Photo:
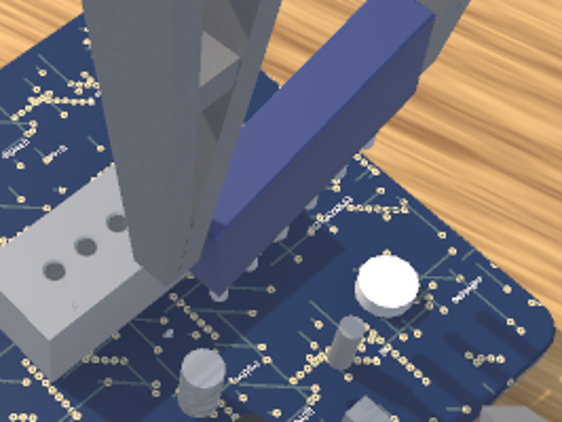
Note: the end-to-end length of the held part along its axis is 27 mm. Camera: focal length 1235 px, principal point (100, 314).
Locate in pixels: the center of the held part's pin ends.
(293, 216)
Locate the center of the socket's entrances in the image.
(133, 210)
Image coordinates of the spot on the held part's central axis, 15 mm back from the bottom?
(298, 160)
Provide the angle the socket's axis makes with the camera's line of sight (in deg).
32°
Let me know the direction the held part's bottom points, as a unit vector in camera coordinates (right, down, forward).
[0.11, 0.32, 0.94]
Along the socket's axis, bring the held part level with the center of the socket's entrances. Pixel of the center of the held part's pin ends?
(285, 249)
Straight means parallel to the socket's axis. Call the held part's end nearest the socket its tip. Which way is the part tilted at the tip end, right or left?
Right
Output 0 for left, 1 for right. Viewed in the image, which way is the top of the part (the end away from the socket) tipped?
0
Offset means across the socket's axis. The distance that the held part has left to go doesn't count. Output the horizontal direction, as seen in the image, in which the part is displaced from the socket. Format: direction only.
right
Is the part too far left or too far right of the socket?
right
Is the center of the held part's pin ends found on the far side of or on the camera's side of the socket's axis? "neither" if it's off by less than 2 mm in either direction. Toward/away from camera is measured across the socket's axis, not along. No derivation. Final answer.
camera's side
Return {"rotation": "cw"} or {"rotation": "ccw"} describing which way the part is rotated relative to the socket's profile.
{"rotation": "ccw"}
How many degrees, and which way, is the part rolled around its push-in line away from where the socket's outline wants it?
4° counterclockwise.
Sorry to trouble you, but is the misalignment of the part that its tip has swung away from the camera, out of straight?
Yes
